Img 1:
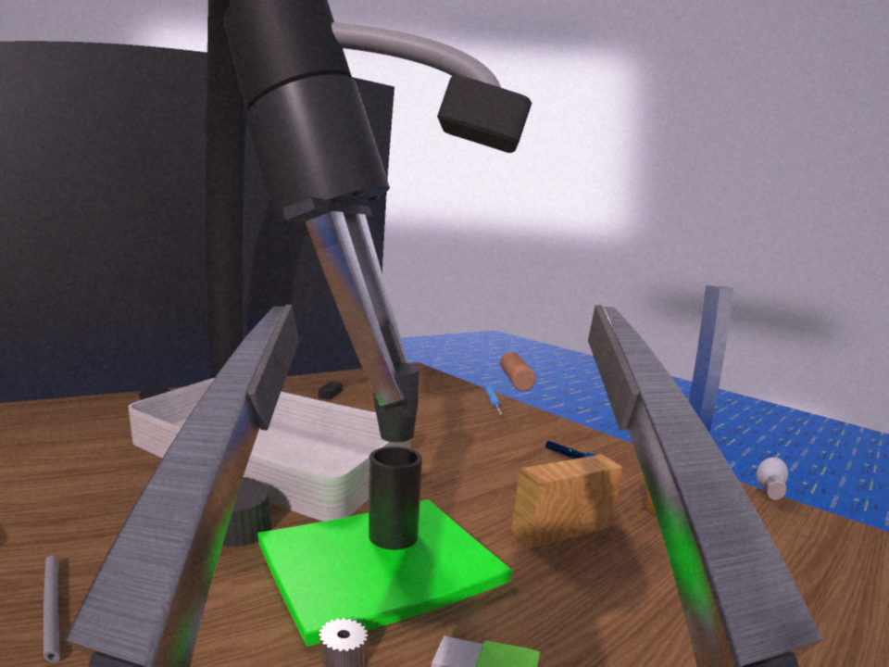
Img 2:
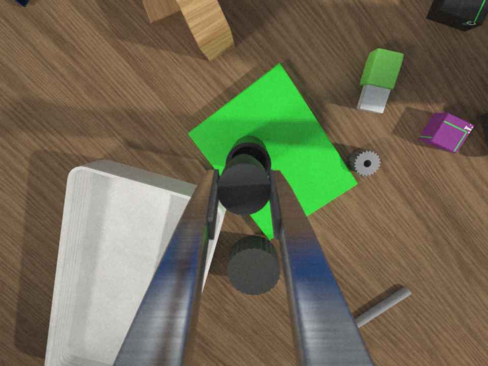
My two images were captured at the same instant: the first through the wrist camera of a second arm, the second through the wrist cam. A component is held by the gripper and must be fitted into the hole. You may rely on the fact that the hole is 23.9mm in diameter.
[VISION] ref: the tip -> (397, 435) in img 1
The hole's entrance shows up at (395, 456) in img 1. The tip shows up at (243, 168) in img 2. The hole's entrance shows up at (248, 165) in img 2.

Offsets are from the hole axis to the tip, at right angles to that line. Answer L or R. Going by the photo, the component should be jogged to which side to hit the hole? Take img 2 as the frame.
R
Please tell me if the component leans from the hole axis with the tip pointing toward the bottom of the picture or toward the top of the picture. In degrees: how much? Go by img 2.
up, 3°
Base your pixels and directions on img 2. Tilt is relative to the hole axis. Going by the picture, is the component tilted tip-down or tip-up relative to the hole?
tip-up
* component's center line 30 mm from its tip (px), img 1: (395, 383)
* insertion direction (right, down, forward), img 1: [-0.06, 0.98, 0.17]
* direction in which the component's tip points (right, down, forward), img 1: [0.00, 0.98, 0.20]
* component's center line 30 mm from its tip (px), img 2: (243, 184)
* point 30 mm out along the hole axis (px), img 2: (247, 176)
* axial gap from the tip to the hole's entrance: 11.4 mm
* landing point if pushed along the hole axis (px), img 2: (244, 165)
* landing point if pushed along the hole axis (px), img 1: (396, 454)
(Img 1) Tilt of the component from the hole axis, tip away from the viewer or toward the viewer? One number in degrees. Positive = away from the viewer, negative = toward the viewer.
1
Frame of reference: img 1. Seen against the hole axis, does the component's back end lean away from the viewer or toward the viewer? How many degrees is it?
toward, 1°
